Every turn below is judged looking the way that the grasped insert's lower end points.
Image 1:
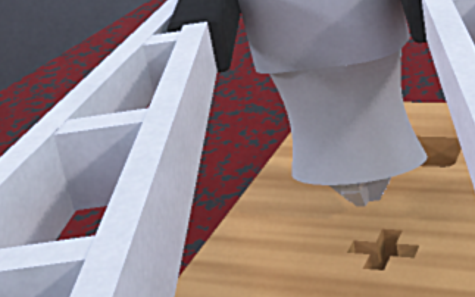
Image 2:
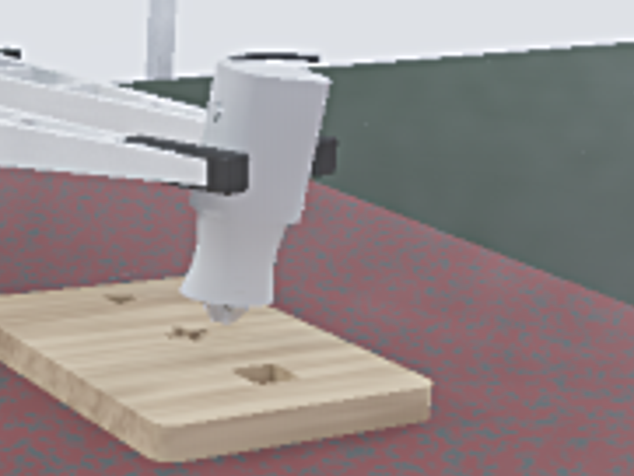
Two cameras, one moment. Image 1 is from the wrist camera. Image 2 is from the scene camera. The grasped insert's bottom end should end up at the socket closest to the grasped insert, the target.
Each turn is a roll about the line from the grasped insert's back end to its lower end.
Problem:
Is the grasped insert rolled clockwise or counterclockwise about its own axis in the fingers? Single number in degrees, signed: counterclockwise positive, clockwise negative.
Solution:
-20
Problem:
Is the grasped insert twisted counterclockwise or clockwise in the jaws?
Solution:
clockwise
